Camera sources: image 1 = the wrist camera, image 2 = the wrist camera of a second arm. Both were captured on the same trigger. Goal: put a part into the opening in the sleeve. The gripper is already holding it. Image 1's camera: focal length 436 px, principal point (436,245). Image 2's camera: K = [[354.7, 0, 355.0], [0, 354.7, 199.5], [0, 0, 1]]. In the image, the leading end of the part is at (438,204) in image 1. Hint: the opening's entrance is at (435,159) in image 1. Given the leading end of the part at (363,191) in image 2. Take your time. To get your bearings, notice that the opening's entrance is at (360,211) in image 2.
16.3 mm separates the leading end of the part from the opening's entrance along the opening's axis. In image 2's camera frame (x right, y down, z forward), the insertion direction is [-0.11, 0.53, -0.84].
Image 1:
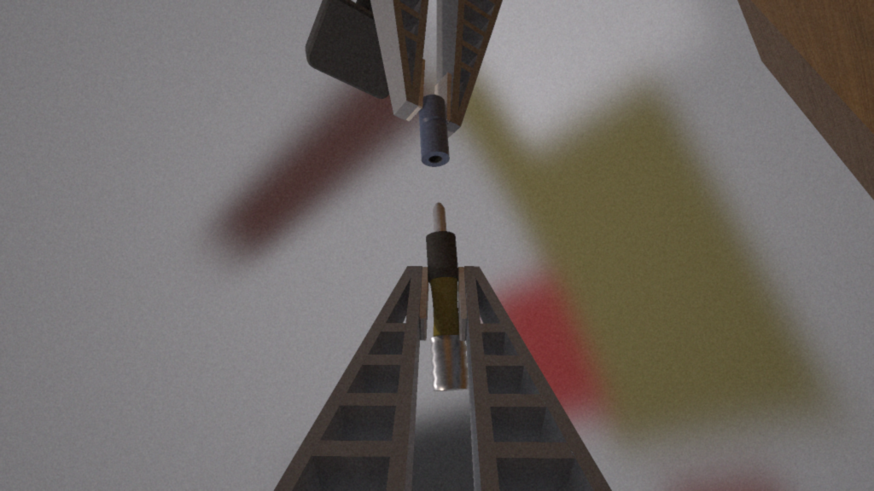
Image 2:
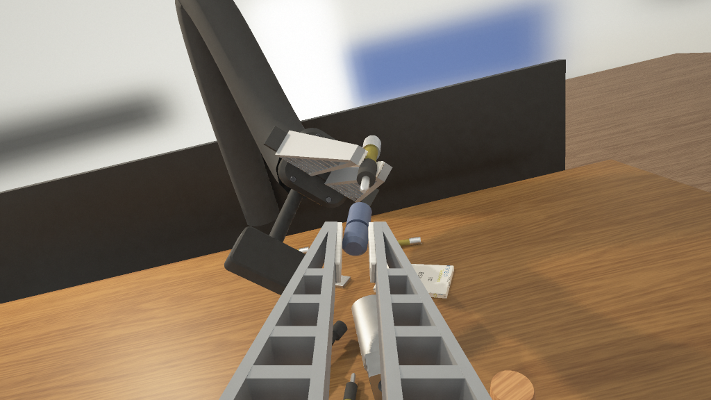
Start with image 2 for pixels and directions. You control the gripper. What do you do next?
It's lined up and straight, so push it straight in.
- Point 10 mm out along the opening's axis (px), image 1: (437,186)
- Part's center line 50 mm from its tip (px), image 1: (449,367)
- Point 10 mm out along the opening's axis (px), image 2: (362,198)
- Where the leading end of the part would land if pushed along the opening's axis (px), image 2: (360,211)
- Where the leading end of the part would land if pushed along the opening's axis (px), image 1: (435,159)
